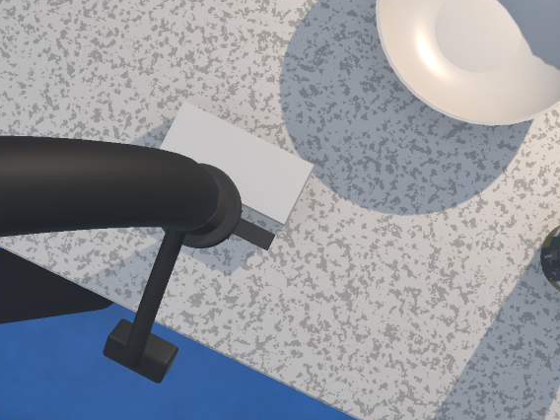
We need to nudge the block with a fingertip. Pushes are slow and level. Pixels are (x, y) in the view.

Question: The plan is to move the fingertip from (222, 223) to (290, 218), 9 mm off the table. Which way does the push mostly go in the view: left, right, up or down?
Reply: right

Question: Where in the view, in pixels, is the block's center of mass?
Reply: (235, 164)

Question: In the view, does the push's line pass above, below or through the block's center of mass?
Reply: Below it

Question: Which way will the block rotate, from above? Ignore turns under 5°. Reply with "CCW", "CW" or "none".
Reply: CCW
